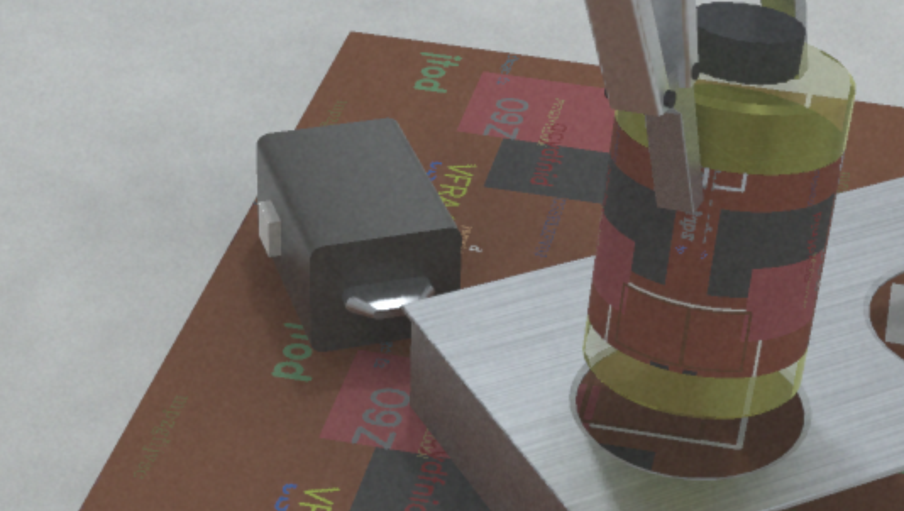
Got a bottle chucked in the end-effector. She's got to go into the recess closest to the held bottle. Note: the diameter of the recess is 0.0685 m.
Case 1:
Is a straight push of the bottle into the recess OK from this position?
Not yet. Swing the bottle's rear end 3° to the left and 8° toward the viewer, pivoting on its bottom. Then slide it straight in.
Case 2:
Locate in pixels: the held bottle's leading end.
x=691, y=367
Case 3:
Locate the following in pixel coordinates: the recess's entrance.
x=690, y=403
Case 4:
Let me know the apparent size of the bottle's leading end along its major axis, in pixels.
207
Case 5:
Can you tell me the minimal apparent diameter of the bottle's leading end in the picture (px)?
95
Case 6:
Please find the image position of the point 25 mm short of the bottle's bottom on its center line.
x=703, y=291
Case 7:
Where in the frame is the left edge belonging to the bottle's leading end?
x=589, y=351
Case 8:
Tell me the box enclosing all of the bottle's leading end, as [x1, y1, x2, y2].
[589, 319, 793, 418]
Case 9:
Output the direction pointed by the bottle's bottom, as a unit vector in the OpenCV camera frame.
[-0.12, 0.89, 0.45]
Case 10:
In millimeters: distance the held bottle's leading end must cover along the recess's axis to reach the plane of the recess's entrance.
13 mm
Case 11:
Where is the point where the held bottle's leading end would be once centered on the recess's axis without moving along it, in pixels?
x=694, y=367
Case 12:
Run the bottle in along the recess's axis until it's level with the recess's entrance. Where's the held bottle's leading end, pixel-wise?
x=687, y=403
